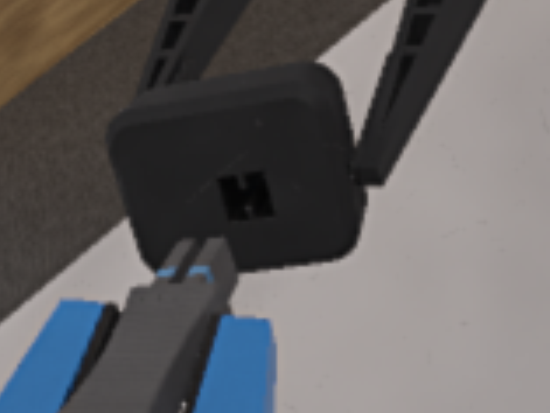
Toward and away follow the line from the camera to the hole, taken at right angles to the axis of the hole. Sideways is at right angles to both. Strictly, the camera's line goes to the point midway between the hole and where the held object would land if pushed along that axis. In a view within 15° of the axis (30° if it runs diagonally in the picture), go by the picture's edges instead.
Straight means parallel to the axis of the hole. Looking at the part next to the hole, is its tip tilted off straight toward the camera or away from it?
Its tip is tilted off toward the camera.

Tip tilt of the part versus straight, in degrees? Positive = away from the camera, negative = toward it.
-7.5°

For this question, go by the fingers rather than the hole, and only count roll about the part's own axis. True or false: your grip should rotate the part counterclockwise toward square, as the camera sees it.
False

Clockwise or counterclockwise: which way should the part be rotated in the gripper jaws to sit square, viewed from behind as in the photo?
Clockwise

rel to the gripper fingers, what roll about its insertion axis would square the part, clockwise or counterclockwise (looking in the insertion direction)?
clockwise
